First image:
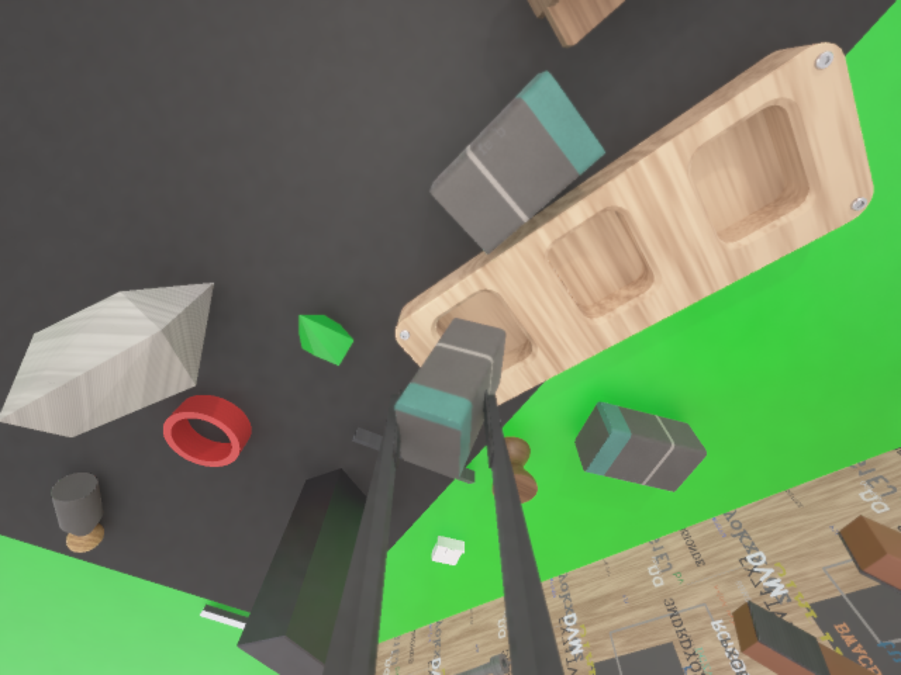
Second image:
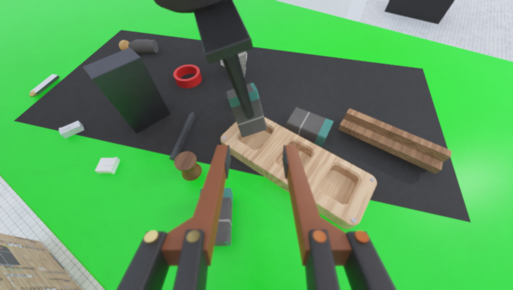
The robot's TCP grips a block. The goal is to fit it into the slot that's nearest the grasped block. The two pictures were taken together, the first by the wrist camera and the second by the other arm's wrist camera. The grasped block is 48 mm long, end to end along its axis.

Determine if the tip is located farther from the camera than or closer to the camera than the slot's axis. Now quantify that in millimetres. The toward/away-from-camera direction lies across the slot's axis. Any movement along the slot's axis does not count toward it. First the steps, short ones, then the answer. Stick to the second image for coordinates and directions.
The second image: tip at (252, 128), slot at (255, 133)
The first image: tip at (477, 352), slot at (484, 340)
Let g be the gap along the axis, d the offset away from the second image's camera, and s the offset to the right in the second image
s ≈ -3.0 mm
In the second image it looks 5.7 mm out along the axis: 0.6 g + 0.8 d + 0.01 s = 5.7
In the first image it looks 4.6 mm out along the axis: 0.52 g - 0.31 d - 0.8 s = 4.6
Solving: g = 5.9 mm, d = 2.8 mm
=> 2.8 mm farther

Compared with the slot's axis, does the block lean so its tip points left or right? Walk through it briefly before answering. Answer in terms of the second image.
Tip at (252, 128)
10 mm back along its center line: (250, 121)
If it were straight, that would be at (252, 123)
The difference has a component of 1.9 px left
At about 0.88 px/mm, that's 1.9 / 0.88 = 2.2 mm
Its tail end leans asin(2.2 / 10) = 13° that way, so its tip points right
=> Right

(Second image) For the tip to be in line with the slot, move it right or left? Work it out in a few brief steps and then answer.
Tip at (252, 128), slot at (255, 133)
Gap along the axis ≈ 5.9 mm
Pushed straight in, it lands at (253, 131)
Its miss has a component of 2.5 px left
Scale that way ≈ 0.84 px/mm
Offset = 2.5 / 0.84 = 3.0 mm
=> Right

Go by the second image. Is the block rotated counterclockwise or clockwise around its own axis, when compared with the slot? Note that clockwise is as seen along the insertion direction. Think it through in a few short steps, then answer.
Across its tip, its midline runs from (240, 132) to (265, 124)
Matched to the slot, that would run from (244, 136) to (260, 121)
So it's rolled about 39° clockwise
=> Clockwise

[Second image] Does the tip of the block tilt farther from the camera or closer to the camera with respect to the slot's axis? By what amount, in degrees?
18 deg closer
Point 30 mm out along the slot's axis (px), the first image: (488, 384)
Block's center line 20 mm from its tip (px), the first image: (459, 384)
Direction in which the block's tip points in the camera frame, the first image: [0.39, -0.58, 0.72]
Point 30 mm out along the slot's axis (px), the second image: (255, 116)
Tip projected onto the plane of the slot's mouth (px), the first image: (476, 345)

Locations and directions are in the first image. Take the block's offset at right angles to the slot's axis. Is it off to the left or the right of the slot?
left

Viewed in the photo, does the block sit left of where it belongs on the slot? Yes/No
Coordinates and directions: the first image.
Yes
